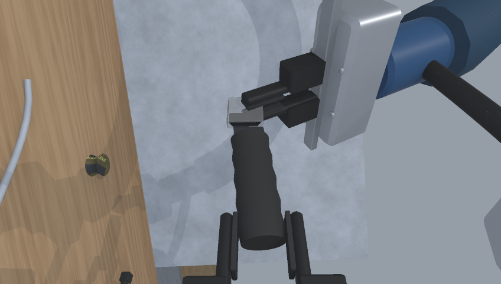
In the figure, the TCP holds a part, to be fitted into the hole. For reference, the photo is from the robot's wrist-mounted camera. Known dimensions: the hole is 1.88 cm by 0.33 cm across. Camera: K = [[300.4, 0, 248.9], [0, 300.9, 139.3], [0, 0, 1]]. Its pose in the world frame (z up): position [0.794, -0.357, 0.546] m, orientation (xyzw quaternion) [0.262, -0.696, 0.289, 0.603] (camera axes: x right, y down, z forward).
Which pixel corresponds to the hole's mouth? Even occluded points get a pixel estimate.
(245, 124)
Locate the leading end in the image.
(248, 128)
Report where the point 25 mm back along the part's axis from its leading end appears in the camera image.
(253, 164)
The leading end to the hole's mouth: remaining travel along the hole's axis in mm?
6.3 mm
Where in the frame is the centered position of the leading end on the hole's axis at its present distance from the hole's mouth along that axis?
(245, 131)
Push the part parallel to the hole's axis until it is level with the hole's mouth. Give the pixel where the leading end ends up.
(248, 120)
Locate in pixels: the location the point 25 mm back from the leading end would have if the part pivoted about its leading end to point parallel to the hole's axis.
(248, 161)
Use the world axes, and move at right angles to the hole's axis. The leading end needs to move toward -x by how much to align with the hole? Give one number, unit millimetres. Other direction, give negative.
2.5
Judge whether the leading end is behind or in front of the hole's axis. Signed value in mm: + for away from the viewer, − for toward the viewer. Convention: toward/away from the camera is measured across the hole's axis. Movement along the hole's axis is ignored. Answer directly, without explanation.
-2.8
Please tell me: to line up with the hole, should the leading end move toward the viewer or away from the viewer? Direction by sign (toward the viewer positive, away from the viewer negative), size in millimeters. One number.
-2.8
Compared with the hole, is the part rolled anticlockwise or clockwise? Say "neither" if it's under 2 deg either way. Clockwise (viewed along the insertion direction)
Clockwise
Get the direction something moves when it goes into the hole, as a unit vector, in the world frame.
[0.00, -1.00, -0.02]
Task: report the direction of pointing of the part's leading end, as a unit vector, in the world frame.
[0.10, -0.99, -0.10]
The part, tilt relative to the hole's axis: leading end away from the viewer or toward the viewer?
Toward
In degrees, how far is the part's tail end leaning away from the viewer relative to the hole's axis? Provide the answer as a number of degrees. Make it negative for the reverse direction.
5.1
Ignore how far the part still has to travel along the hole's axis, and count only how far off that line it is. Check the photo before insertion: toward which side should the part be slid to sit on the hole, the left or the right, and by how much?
The left, 1.8 mm
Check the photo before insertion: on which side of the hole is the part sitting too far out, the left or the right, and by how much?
The right, 1.8 mm
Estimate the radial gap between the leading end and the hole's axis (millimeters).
3.3
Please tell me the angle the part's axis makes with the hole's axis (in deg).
7.7
